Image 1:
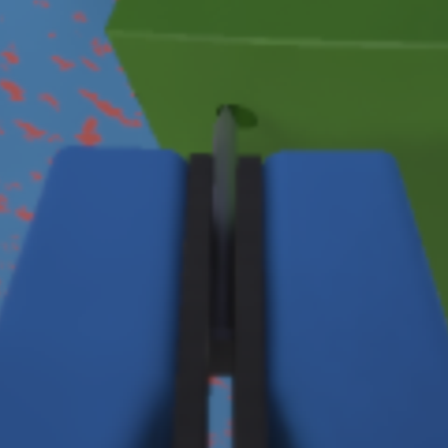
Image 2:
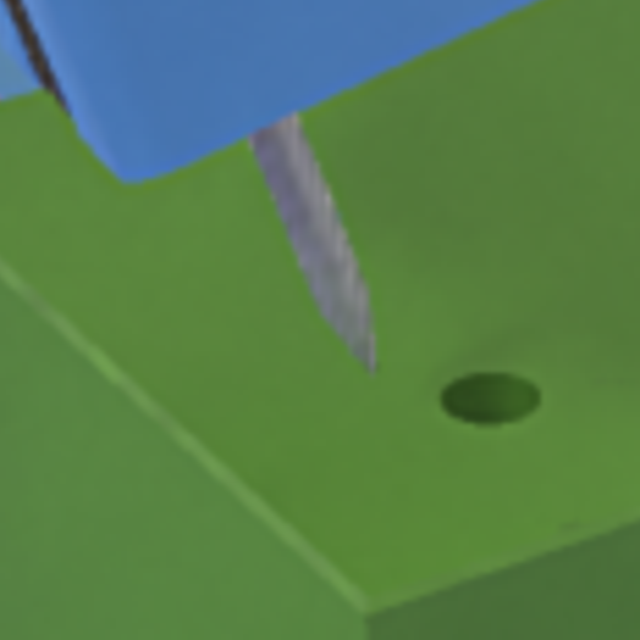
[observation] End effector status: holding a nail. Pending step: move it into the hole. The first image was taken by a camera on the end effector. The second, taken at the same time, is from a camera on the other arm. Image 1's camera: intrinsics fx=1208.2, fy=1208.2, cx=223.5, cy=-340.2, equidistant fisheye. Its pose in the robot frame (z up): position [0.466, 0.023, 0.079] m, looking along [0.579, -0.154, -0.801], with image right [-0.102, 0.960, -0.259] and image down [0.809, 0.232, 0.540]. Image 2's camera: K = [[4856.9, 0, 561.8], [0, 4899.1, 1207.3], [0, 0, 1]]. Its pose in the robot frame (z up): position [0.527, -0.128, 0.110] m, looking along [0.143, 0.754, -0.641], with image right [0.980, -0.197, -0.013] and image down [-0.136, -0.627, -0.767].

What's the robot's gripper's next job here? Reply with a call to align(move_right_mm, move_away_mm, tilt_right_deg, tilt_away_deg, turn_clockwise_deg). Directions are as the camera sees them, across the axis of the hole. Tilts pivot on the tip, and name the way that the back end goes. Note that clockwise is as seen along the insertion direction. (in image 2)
align(4.0, 1.5, 19, -9, 0)
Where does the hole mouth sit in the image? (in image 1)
[236, 116]
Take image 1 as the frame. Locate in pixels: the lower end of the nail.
[226, 106]
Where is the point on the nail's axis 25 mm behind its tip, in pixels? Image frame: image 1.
[221, 343]
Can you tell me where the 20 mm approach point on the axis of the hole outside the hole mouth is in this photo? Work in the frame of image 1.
[168, 323]
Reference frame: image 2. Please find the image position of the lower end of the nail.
[373, 373]
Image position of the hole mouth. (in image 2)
[490, 398]
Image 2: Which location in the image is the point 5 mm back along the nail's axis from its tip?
[319, 241]
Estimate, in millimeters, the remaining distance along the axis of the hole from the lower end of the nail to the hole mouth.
2.0 mm
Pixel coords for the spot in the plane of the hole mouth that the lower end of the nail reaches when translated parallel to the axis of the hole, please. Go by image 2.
[376, 424]
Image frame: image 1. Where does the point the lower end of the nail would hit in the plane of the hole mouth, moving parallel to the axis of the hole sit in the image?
[232, 86]
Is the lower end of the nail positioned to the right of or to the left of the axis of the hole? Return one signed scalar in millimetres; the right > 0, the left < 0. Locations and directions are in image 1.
-1.1
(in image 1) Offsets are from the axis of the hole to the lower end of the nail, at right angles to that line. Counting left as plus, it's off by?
1.1 mm
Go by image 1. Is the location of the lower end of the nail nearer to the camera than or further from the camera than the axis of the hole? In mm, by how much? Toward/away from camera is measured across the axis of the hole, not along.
nearer, 4.1 mm
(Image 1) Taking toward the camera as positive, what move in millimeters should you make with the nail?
-4.1 mm
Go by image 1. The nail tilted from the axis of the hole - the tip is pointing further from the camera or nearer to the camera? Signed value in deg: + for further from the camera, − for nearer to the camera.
+18.7
